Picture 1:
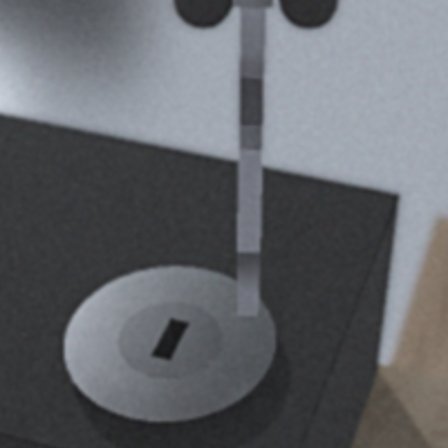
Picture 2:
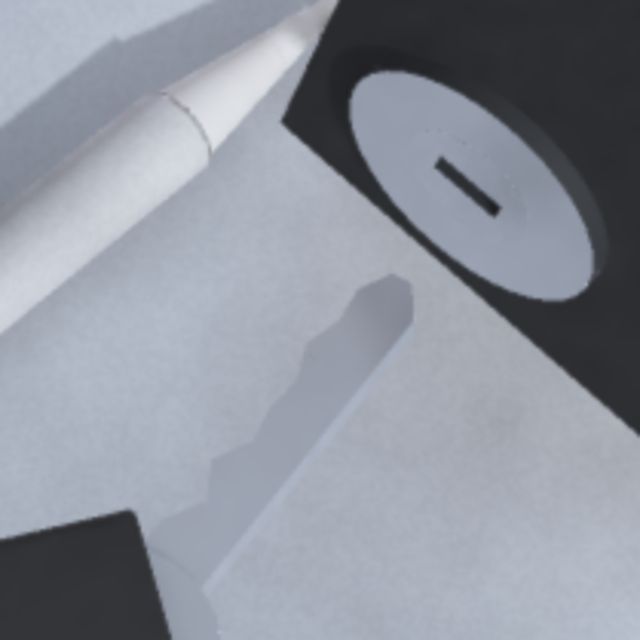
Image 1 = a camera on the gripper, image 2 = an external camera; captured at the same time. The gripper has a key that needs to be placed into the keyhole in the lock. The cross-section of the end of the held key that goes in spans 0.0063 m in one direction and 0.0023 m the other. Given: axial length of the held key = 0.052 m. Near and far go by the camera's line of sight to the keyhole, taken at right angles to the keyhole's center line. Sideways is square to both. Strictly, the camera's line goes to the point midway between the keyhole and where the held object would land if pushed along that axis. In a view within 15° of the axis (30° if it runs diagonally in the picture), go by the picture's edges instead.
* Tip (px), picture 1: [247, 310]
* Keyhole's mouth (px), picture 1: [170, 339]
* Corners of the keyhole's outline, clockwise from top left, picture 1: [170, 318], [190, 322], [170, 361], [149, 356]
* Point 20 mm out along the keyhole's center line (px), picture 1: [152, 199]
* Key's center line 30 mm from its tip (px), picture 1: [252, 38]
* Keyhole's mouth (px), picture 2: [467, 186]
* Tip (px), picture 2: [402, 285]
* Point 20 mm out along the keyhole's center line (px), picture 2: [311, 340]
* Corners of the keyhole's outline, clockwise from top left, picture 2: [441, 154], [502, 207], [494, 218], [433, 166]
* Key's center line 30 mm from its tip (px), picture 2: [197, 540]
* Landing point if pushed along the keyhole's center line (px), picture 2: [451, 237]
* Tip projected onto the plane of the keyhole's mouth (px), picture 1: [248, 350]
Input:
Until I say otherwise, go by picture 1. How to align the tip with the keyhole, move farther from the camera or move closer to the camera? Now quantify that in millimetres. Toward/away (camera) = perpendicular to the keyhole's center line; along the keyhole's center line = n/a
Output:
Farther, 2.7 mm
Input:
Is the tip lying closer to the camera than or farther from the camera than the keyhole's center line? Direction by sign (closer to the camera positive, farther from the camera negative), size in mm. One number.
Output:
2.7
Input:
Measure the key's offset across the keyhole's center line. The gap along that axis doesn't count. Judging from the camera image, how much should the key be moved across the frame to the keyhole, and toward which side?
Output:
9.1 mm toward the left
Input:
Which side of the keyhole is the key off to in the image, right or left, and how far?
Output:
Right, 9.1 mm
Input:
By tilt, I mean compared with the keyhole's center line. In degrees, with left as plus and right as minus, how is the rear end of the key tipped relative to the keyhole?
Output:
-3°
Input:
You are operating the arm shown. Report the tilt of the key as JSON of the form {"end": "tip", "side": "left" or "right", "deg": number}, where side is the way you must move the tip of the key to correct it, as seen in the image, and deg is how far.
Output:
{"end": "tip", "side": "right", "deg": 3}
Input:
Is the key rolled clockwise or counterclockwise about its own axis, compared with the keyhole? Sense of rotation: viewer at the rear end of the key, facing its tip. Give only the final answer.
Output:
Counterclockwise
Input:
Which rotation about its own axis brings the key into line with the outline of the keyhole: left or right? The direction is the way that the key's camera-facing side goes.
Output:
Left
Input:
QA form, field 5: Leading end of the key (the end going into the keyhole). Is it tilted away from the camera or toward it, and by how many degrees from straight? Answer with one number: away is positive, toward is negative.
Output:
-5°
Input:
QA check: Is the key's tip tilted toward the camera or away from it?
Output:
The tip is tilted 5° toward the camera.
